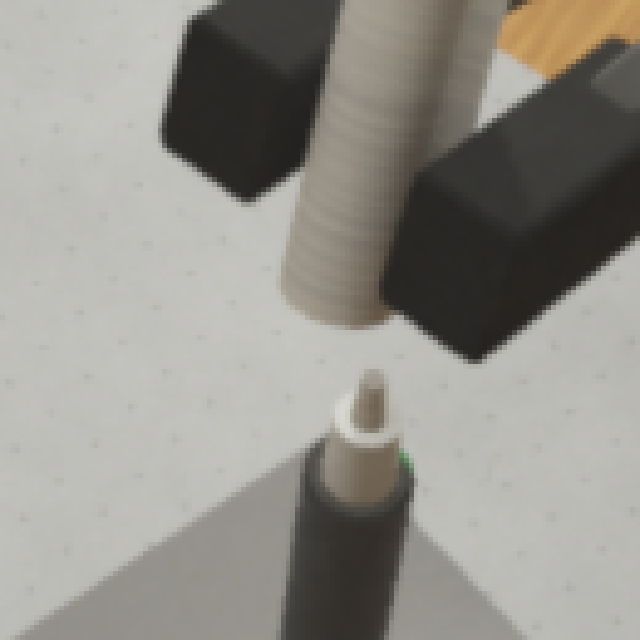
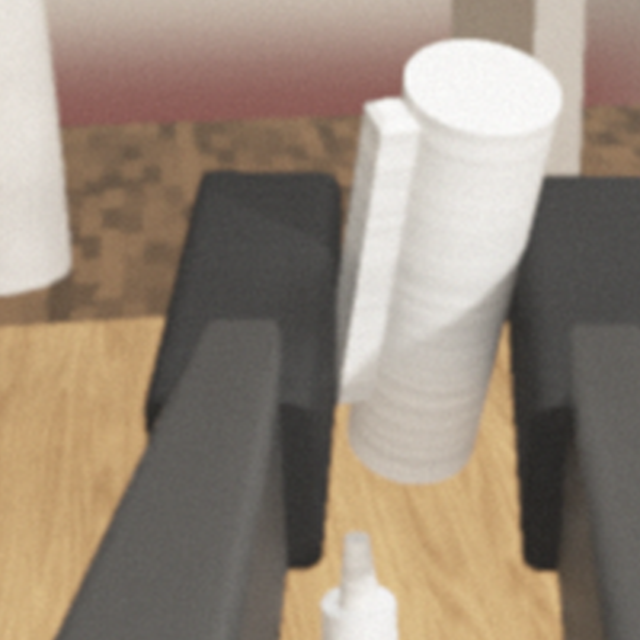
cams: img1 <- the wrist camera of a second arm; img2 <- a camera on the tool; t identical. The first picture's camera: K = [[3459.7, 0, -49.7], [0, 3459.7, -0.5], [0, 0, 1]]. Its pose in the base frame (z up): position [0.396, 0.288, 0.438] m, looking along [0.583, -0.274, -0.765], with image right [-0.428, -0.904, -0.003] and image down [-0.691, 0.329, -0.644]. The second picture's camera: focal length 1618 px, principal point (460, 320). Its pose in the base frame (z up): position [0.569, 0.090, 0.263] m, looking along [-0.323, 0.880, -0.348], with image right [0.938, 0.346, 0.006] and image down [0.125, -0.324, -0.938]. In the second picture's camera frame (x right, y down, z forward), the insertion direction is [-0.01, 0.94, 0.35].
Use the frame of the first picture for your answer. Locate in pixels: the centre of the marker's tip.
(374, 378)
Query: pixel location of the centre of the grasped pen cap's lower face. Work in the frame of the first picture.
(337, 297)
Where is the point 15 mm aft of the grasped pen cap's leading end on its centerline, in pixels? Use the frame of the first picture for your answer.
(377, 134)
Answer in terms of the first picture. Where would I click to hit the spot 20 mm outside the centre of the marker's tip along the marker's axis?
(398, 231)
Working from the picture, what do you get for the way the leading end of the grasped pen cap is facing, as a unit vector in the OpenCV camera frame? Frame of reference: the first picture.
[-0.16, 0.88, 0.45]
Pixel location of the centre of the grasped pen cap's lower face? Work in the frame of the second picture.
(410, 437)
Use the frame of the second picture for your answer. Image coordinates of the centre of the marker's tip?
(357, 537)
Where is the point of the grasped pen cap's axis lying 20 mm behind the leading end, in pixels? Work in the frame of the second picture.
(452, 237)
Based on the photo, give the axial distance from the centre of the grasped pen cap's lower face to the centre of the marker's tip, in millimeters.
8.1 mm
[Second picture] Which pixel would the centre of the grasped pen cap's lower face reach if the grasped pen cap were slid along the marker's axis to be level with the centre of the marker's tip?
(410, 533)
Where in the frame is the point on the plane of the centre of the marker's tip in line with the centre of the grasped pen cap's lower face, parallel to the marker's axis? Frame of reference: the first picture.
(329, 355)
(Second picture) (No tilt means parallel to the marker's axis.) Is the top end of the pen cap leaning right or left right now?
Right
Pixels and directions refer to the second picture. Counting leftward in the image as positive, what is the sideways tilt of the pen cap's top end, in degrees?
-8°
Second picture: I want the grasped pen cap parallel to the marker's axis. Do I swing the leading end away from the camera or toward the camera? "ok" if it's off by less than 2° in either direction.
Toward
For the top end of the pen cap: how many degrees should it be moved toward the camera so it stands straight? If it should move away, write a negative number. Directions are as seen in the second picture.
-23°
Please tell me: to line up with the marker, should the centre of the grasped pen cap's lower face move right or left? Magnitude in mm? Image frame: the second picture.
Left, 4.1 mm
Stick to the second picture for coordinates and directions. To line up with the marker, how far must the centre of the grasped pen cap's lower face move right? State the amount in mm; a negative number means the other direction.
-4.1
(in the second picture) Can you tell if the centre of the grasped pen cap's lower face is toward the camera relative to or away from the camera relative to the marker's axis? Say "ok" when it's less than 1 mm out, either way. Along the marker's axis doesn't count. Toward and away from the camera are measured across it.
ok
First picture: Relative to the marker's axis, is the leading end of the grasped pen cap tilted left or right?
Left
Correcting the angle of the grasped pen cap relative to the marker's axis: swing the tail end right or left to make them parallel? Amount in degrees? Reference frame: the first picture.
Left, 4°
